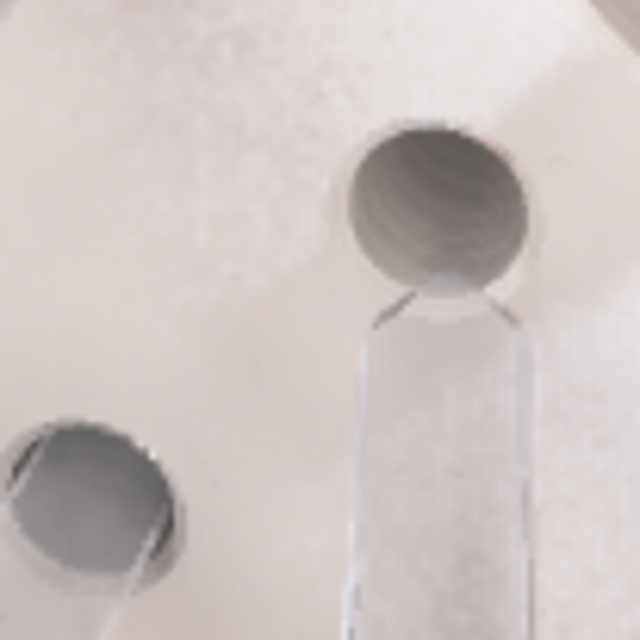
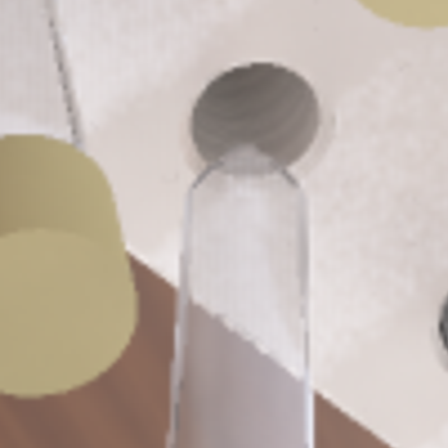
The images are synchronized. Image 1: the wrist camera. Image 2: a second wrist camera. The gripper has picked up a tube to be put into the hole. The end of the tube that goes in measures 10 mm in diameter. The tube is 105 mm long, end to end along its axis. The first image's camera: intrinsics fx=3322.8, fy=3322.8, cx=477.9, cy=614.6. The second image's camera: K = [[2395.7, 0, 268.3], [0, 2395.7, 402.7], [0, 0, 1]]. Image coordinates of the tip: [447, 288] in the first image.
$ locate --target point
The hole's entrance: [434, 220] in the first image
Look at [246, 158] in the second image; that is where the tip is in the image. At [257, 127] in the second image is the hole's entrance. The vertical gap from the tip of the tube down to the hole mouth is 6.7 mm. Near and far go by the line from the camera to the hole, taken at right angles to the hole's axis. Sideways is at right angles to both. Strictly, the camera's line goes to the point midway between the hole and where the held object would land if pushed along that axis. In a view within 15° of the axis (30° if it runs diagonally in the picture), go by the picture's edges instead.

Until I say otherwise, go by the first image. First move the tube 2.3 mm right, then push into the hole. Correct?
No. That move goes the wrong way. Swing the tube's rear end 10 deg left, pivoting on its tip. Move the tube 2.3 mm left. Then slide it straight in.
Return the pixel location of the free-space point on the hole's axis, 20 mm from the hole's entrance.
[369, 368]
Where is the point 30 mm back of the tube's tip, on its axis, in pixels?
[442, 566]
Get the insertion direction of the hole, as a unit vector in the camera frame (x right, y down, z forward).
[0.17, -0.52, 0.84]
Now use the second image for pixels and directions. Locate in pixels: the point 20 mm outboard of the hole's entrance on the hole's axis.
[299, 256]
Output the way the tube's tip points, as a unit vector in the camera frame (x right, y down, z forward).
[0.00, -0.57, 0.82]
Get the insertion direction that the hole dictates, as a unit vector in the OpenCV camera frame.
[-0.17, -0.60, 0.79]
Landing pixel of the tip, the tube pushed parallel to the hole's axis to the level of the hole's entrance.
[233, 117]
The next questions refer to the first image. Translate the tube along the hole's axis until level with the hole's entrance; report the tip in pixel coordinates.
[467, 241]
